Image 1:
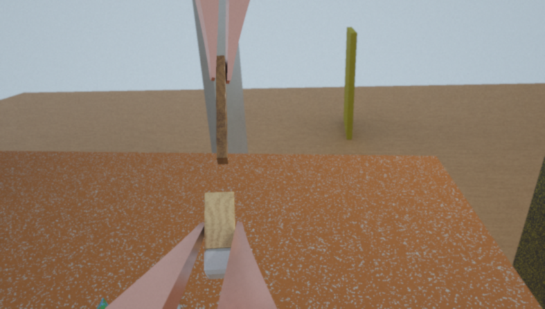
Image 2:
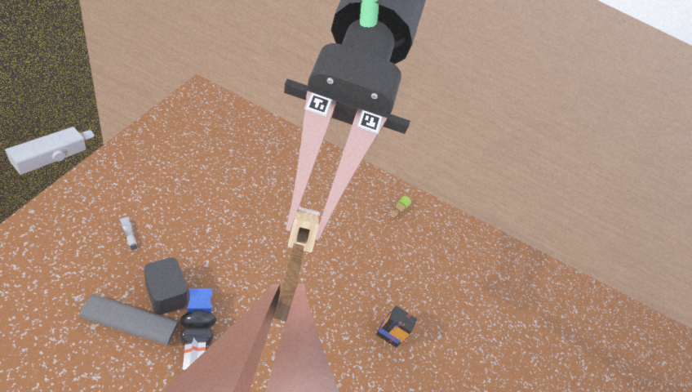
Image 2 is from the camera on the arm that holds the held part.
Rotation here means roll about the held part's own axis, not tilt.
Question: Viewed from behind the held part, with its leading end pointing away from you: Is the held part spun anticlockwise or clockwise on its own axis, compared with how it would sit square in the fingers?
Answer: clockwise

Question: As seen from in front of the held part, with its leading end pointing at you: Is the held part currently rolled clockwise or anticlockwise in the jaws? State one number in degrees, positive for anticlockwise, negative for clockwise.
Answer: +18
